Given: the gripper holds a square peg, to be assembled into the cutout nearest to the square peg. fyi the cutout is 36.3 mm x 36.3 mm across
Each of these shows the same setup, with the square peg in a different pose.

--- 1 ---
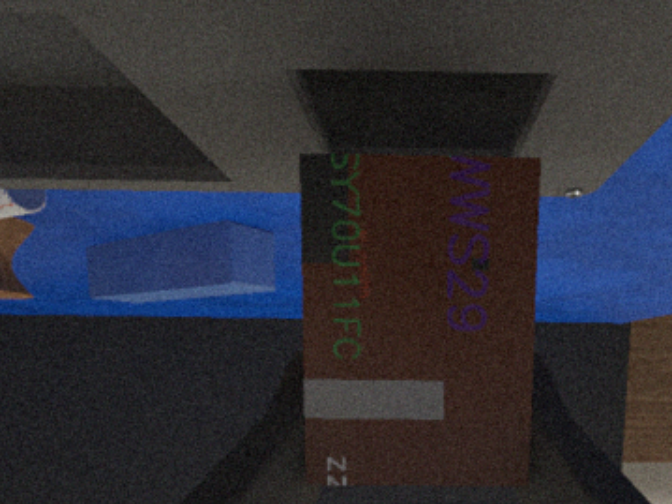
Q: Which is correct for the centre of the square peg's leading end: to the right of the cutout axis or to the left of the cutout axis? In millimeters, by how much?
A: 0.0 mm
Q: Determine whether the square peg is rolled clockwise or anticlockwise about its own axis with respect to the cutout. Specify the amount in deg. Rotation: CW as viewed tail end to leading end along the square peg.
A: 0°
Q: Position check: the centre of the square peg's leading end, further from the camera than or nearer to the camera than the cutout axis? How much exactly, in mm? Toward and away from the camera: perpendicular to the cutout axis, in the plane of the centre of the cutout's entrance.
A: Further, 0.3 mm
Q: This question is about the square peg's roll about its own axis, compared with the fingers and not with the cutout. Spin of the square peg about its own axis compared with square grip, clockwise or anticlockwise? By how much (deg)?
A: 0°
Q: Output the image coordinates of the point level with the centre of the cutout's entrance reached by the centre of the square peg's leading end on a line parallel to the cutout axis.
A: x=420, y=129

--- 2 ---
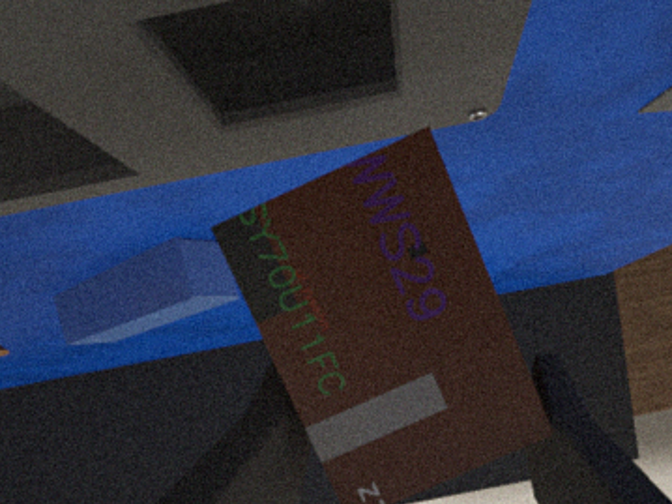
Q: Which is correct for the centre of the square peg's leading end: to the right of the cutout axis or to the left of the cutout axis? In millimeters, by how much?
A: Right, 2.6 mm
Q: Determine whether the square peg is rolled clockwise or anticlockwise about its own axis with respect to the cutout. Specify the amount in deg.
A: 0°
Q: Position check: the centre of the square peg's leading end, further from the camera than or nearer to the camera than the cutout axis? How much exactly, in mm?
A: Nearer, 1.3 mm
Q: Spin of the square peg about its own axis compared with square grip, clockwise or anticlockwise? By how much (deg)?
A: 0°
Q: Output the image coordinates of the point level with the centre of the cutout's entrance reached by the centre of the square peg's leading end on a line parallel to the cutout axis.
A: x=305, y=61

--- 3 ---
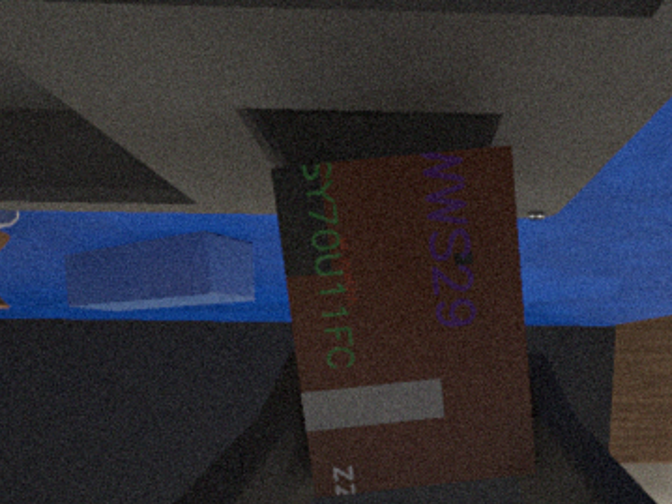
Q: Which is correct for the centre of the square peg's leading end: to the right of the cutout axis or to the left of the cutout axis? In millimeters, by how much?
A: Right, 3.0 mm
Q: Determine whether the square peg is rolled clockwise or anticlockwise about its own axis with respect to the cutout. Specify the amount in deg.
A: 0°
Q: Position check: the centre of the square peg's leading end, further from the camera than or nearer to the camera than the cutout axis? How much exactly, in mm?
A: Nearer, 1.1 mm
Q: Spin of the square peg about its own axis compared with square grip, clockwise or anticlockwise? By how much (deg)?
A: Clockwise, 1°
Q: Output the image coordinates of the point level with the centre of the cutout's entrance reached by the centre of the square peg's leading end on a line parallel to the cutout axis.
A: x=394, y=157

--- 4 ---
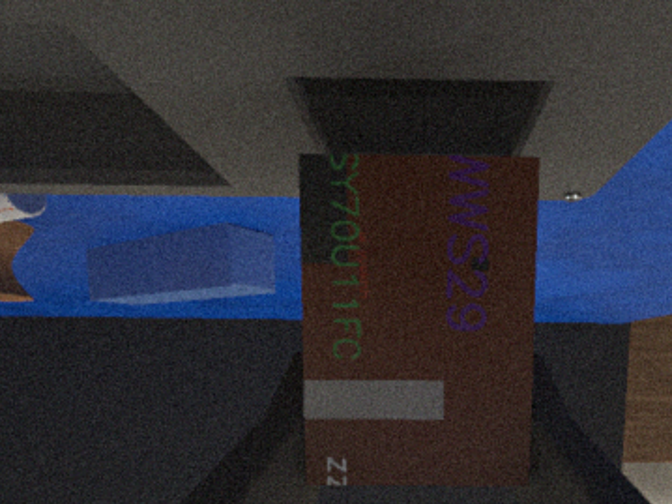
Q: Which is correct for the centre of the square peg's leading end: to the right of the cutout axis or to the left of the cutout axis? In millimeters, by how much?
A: 0.0 mm
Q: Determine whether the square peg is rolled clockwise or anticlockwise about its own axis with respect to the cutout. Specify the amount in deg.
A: 0°
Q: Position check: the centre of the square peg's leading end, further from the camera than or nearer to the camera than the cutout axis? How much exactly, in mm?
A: 0.0 mm
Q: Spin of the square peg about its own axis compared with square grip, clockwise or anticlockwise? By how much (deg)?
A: 0°
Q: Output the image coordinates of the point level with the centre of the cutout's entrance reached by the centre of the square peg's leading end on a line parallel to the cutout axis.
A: x=419, y=134

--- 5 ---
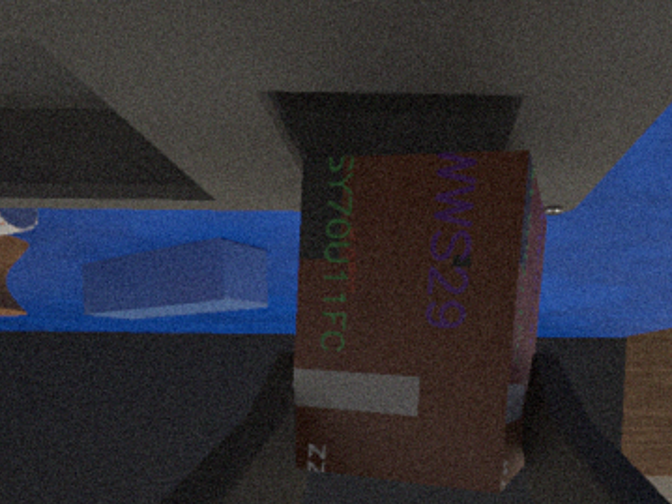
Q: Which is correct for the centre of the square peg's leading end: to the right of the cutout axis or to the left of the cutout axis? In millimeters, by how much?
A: Right, 7.8 mm
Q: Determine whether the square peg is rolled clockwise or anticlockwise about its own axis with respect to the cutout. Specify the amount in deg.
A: Anticlockwise, 17°
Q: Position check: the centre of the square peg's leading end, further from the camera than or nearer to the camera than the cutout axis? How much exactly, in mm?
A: Further, 0.2 mm
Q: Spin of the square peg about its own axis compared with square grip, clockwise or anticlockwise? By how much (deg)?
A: Anticlockwise, 17°
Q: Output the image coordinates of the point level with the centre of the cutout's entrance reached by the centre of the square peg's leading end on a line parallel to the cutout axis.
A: x=440, y=148

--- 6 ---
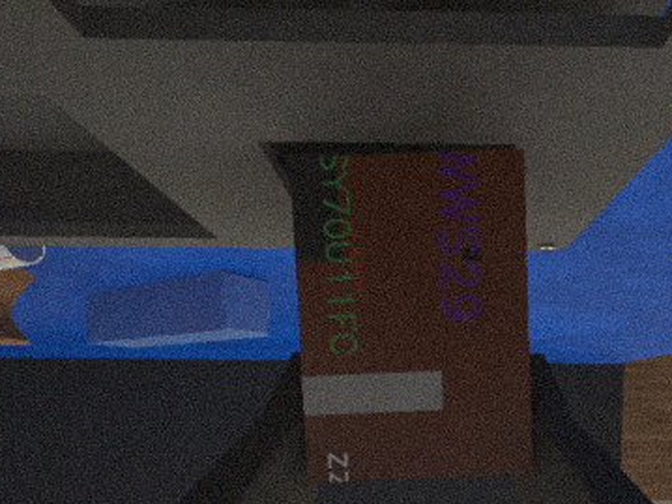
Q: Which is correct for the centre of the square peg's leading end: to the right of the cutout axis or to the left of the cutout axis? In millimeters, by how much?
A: Right, 2.9 mm
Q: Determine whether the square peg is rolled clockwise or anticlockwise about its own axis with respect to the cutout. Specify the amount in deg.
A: 0°
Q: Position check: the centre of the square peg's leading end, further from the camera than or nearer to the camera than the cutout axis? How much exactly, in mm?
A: Nearer, 0.7 mm
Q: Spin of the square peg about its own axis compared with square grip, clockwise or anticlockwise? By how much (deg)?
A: 0°
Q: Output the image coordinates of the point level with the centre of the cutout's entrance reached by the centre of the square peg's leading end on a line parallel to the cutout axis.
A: x=408, y=190

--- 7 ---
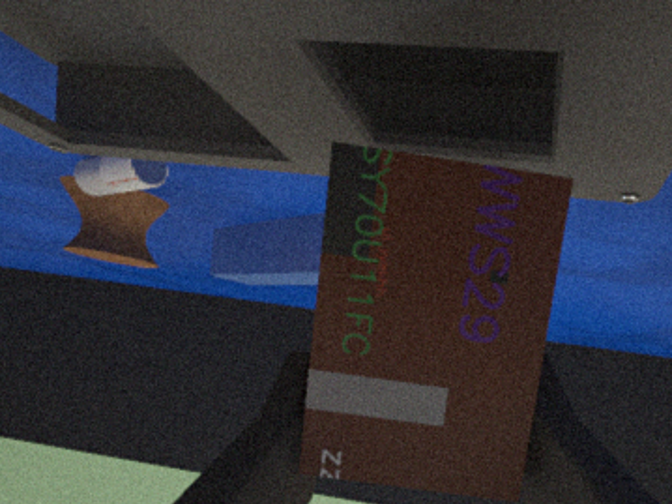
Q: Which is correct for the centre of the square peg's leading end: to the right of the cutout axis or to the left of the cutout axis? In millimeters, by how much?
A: Right, 2.3 mm
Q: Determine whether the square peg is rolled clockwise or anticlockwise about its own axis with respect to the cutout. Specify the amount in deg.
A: Clockwise, 12°
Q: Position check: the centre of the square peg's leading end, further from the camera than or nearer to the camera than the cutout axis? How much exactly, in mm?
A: Nearer, 0.2 mm
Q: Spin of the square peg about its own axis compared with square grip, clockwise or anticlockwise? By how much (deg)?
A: 0°
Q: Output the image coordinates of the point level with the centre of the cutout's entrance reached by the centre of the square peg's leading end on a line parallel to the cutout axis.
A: x=459, y=113

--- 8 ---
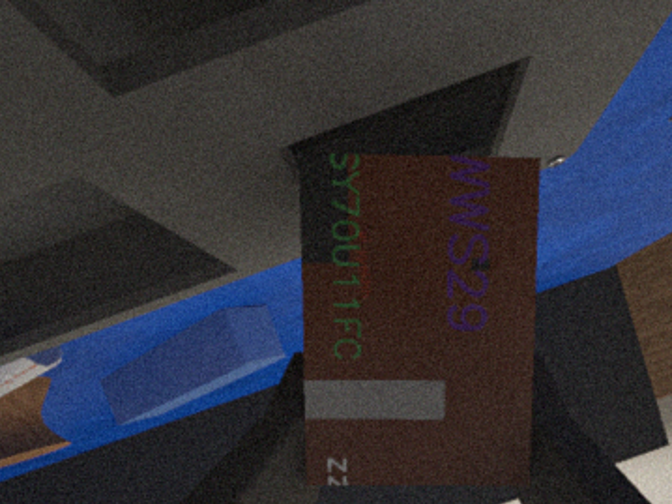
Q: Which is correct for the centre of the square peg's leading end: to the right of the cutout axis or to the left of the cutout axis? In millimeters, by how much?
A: 0.0 mm
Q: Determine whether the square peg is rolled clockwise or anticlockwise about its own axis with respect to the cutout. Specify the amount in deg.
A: Clockwise, 1°
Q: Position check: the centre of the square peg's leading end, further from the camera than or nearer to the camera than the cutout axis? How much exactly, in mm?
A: Nearer, 0.3 mm
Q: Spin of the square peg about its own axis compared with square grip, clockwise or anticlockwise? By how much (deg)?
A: Clockwise, 1°
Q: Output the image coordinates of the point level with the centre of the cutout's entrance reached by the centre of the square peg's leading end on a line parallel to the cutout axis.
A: x=406, y=154
